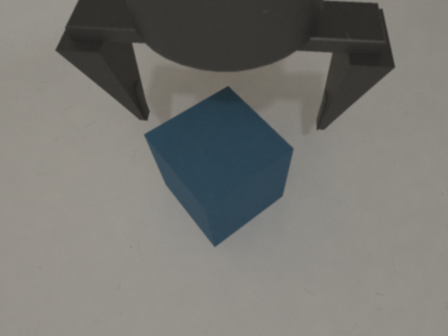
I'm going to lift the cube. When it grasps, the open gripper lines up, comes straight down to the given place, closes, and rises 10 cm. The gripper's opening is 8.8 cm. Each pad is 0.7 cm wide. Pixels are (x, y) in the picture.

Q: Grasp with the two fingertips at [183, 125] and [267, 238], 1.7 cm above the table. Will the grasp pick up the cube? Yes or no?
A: Yes
